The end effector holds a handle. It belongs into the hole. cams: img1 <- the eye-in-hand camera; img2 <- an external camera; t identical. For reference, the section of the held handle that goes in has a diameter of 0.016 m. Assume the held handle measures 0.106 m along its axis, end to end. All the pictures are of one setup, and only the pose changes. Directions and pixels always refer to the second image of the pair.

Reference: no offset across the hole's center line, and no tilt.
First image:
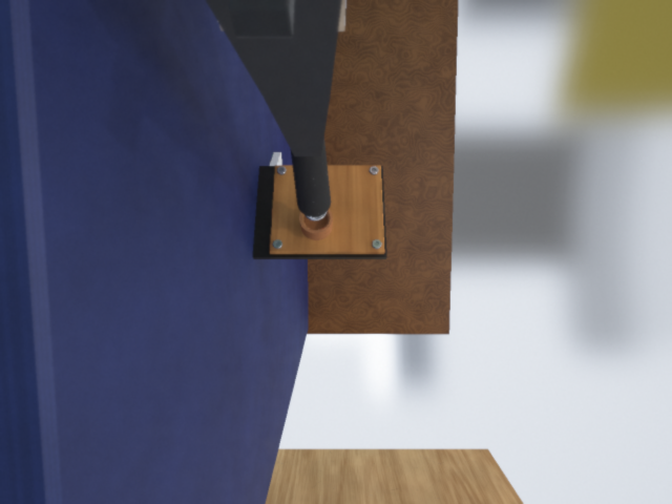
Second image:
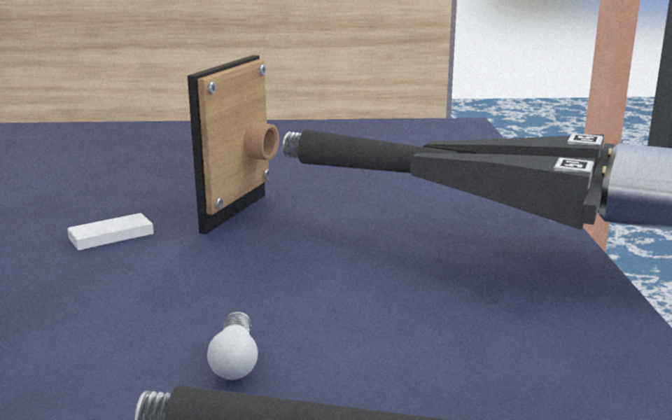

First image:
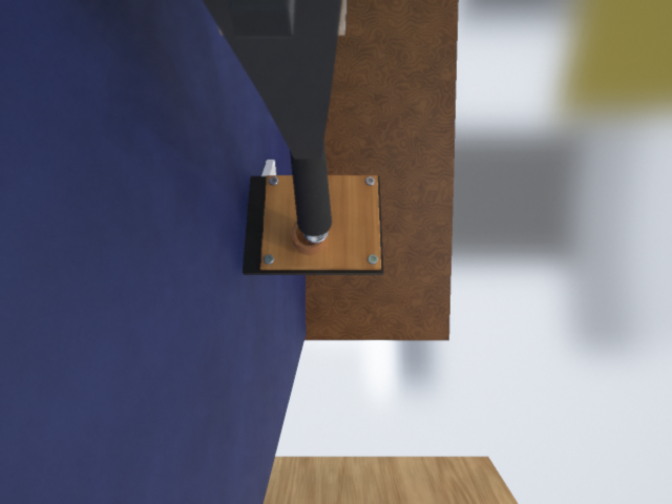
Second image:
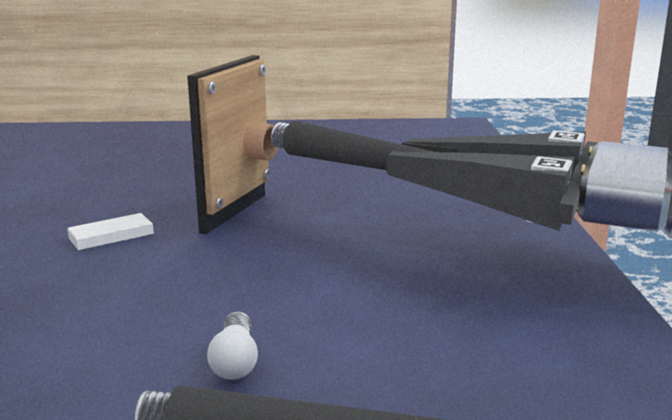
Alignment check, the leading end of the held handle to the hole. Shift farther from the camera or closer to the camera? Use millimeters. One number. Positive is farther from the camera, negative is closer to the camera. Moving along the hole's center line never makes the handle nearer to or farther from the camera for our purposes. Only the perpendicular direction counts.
-1

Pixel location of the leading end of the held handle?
(278, 134)

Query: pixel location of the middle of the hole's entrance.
(270, 142)

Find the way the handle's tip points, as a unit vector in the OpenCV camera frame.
[-0.83, -0.21, 0.51]

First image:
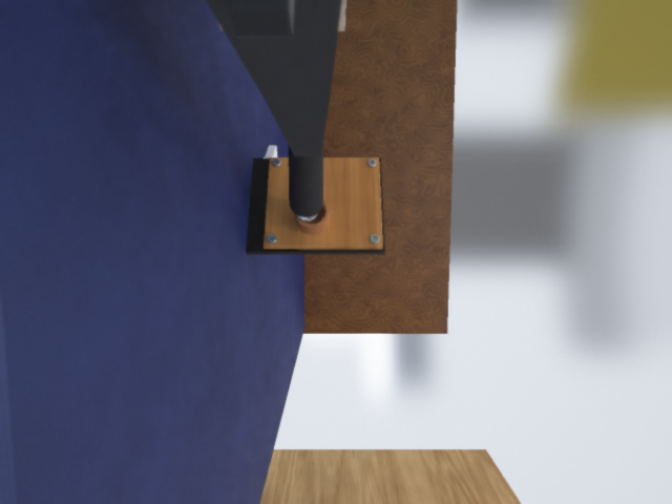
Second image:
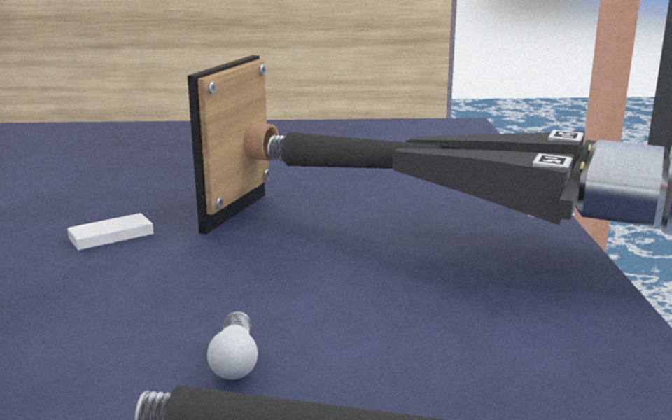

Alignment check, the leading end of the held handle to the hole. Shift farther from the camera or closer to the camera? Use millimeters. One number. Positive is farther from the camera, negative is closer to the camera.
-1

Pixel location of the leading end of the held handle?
(273, 148)

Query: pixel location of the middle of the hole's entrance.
(270, 142)

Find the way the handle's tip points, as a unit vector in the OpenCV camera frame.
[-0.91, -0.08, 0.40]

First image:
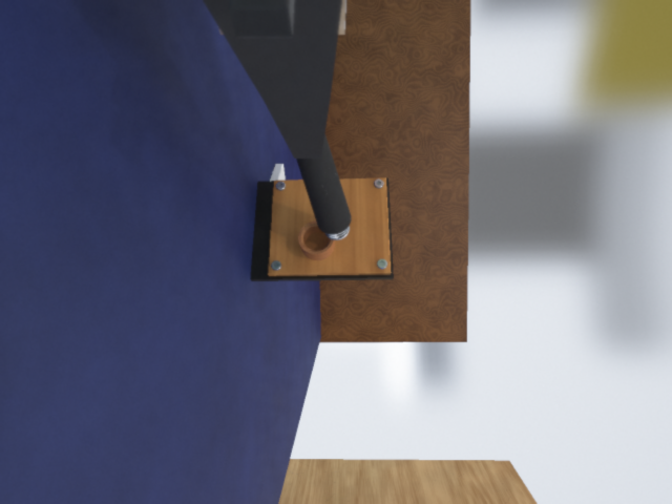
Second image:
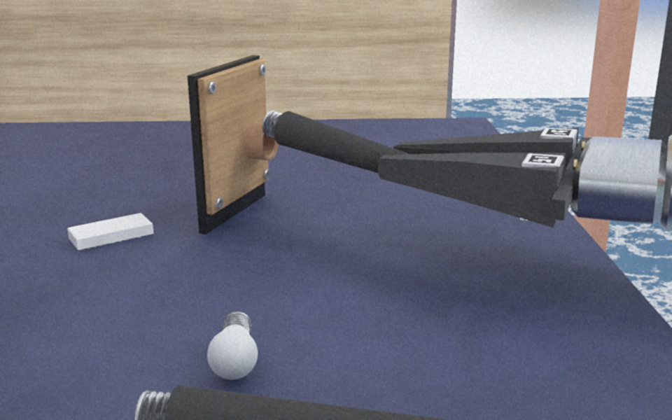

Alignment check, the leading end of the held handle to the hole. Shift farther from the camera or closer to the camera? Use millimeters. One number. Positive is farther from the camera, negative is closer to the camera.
8

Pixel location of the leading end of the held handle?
(269, 122)

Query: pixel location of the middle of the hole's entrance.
(270, 142)

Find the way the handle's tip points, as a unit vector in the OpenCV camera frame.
[-0.83, -0.31, 0.46]

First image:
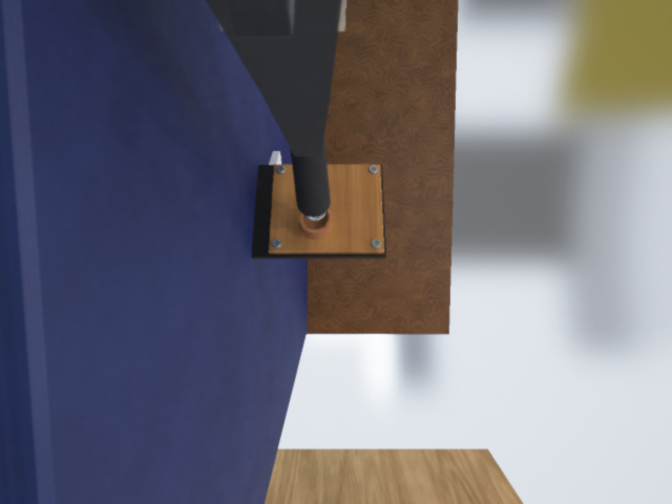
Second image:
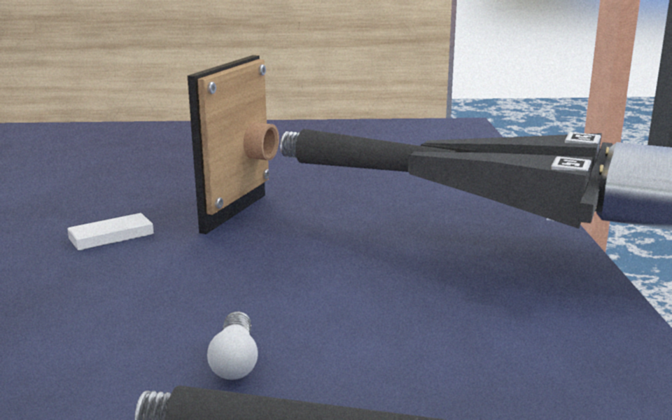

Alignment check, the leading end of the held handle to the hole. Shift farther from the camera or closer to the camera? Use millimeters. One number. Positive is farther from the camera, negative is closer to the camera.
0

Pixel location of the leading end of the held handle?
(285, 144)

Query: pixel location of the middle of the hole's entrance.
(270, 142)

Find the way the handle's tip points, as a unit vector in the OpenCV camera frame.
[-0.92, -0.14, 0.37]

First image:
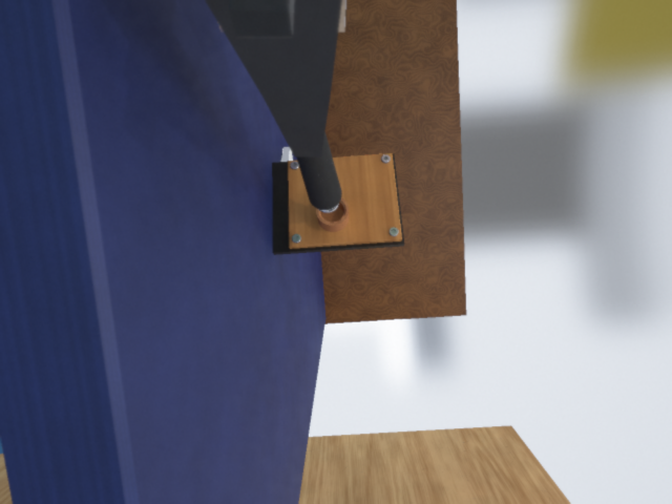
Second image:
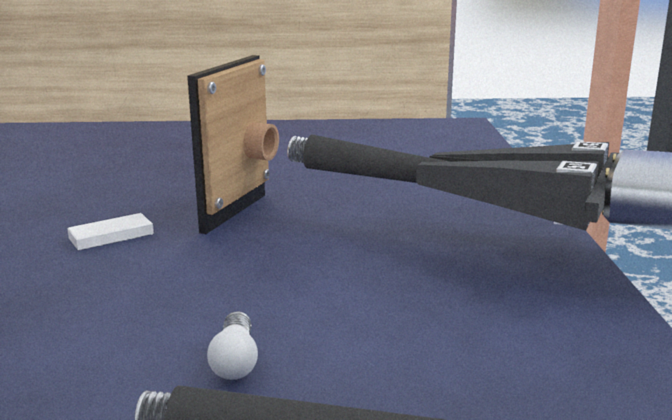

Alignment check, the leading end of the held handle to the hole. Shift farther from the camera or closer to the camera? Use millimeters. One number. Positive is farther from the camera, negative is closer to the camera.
-1

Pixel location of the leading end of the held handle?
(292, 148)

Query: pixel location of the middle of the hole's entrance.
(270, 142)

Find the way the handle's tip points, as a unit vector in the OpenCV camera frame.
[-0.93, -0.18, 0.33]
